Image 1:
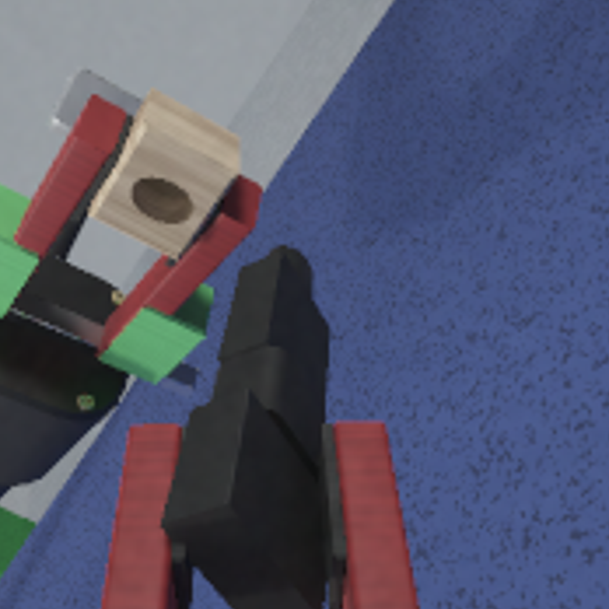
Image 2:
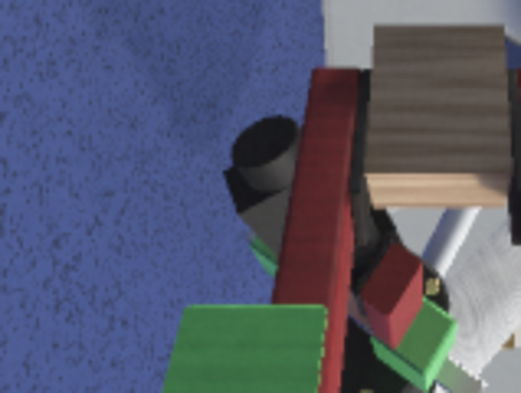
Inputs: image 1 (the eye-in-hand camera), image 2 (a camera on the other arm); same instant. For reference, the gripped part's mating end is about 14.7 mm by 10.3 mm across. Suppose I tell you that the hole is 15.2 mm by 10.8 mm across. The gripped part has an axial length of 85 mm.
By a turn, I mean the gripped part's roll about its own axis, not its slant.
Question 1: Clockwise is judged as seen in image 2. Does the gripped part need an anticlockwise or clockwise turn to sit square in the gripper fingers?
anticlockwise
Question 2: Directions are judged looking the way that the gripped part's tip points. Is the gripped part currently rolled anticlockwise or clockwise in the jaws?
anticlockwise
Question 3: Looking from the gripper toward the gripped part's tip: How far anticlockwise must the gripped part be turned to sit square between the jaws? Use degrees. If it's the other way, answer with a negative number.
-29
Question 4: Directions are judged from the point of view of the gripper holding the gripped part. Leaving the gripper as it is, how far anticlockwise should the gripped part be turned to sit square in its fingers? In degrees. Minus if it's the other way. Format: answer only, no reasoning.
-29
